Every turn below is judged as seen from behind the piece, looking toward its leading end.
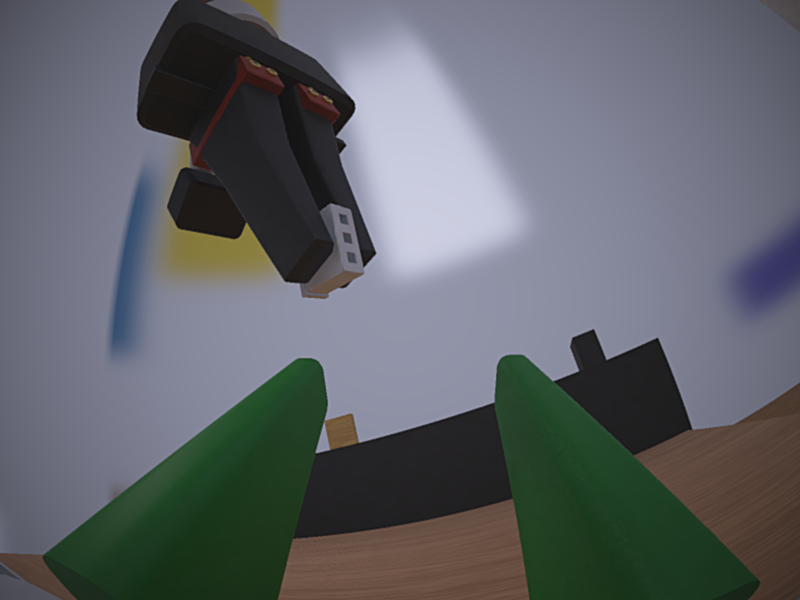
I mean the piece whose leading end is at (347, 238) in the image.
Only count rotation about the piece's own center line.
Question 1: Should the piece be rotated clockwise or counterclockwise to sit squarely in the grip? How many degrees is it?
0 degrees
